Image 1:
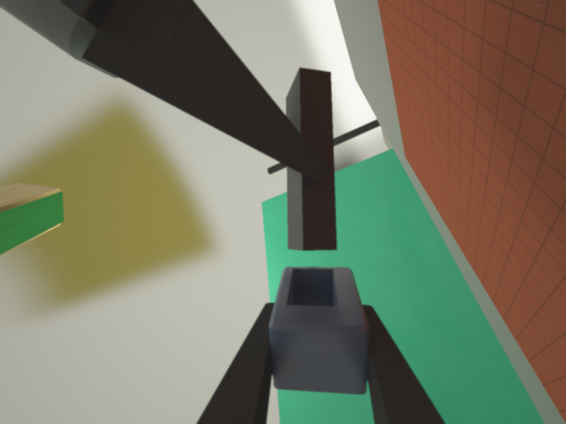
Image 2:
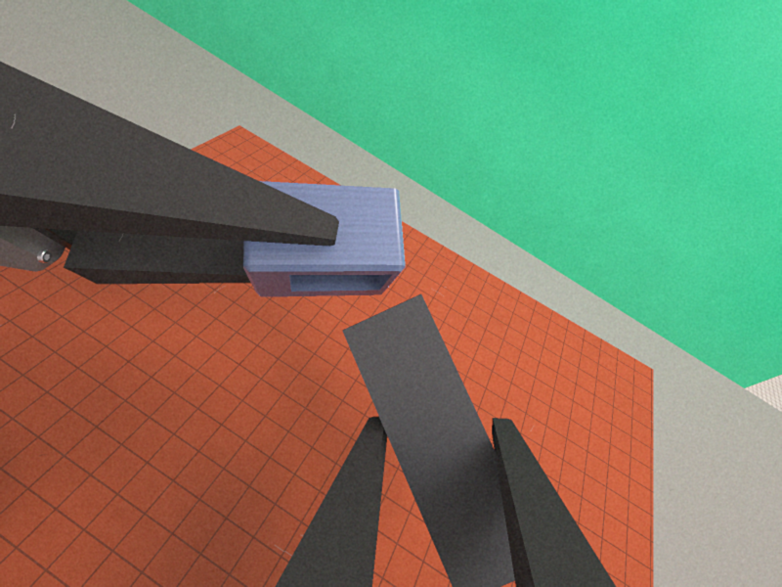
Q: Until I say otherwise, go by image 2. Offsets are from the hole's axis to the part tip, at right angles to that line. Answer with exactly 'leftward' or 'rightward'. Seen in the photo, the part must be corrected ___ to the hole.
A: leftward
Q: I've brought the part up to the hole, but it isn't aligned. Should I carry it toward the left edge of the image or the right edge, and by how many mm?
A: The left edge, 16.5 mm
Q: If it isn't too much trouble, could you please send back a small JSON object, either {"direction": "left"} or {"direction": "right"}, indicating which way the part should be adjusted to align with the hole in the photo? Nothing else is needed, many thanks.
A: {"direction": "left"}
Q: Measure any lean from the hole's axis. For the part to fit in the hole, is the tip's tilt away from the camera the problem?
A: No
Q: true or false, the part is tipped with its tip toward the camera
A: true
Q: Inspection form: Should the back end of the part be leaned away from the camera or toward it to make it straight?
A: The back end should be leaned 3° toward the camera.
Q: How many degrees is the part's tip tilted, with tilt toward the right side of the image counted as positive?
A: -20°
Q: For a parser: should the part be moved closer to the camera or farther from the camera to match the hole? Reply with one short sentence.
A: It should be moved closer to the camera.
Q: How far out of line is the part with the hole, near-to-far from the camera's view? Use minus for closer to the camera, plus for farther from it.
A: +1.6 mm
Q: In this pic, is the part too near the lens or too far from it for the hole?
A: Too far
